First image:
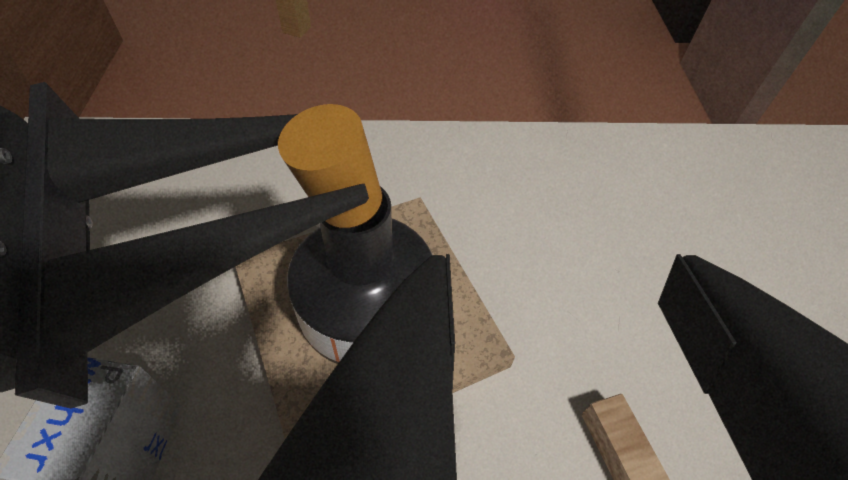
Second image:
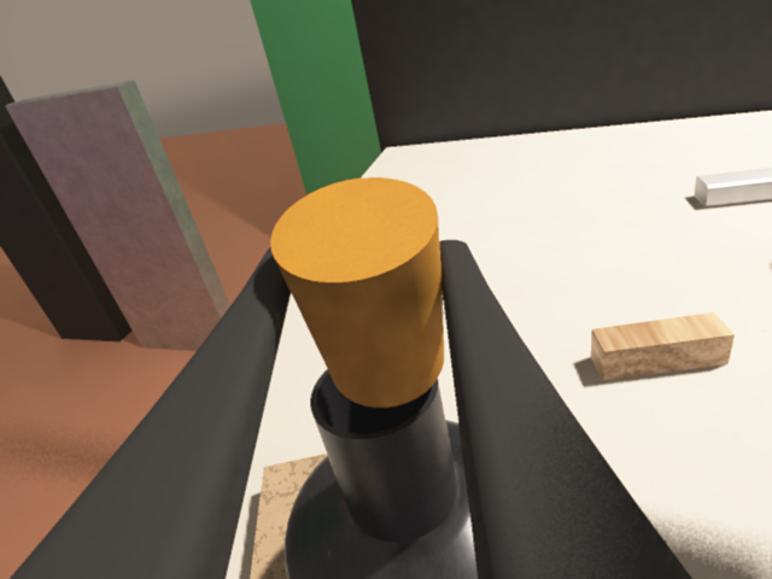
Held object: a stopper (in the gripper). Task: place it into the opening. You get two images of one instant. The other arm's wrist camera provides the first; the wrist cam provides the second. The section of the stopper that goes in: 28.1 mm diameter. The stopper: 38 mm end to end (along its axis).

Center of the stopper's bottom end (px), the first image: (350, 200)
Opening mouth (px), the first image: (354, 206)
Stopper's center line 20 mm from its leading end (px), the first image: (335, 168)
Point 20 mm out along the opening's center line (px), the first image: (350, 173)
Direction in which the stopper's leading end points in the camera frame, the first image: [0.15, 0.51, 0.85]
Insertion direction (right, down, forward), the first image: [-0.03, 0.59, 0.80]
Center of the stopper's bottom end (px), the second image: (386, 357)
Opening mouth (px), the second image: (373, 387)
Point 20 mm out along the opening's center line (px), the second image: (355, 321)
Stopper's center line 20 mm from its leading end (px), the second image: (371, 295)
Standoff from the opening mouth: 10 mm
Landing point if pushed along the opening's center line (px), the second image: (395, 390)
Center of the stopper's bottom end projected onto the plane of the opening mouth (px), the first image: (352, 216)
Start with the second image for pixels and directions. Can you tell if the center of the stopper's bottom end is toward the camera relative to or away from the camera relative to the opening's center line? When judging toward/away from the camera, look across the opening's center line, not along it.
Toward
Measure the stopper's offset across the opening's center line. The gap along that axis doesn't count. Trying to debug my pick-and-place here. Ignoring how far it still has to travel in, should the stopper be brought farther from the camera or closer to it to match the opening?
Farther
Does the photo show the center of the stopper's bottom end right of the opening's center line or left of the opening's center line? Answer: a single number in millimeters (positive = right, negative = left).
5
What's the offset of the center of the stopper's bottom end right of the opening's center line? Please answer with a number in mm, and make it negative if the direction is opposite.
5
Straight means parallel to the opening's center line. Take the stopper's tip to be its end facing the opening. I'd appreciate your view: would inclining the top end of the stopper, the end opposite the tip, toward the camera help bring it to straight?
No
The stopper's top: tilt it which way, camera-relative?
Away from the camera.
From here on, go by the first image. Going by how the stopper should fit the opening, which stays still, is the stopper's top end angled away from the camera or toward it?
The top end is angled 3.3 degrees toward the camera.
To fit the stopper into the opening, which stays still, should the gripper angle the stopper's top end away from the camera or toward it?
Angle the top end 3.3 degrees away from the camera.
